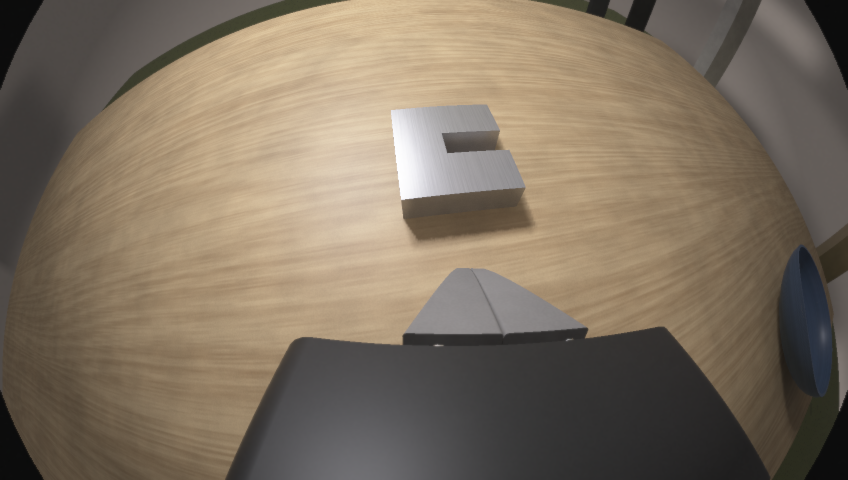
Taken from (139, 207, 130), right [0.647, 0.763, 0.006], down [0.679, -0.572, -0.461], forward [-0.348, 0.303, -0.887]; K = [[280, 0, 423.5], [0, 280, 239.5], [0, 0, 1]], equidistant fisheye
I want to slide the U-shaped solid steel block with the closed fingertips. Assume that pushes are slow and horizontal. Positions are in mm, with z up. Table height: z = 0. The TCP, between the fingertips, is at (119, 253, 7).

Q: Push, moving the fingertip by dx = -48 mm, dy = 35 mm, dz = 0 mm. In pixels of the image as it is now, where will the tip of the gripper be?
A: (452, 179)

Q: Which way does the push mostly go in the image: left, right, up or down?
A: up

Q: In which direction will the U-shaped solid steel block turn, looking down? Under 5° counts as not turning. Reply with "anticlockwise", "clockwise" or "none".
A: none
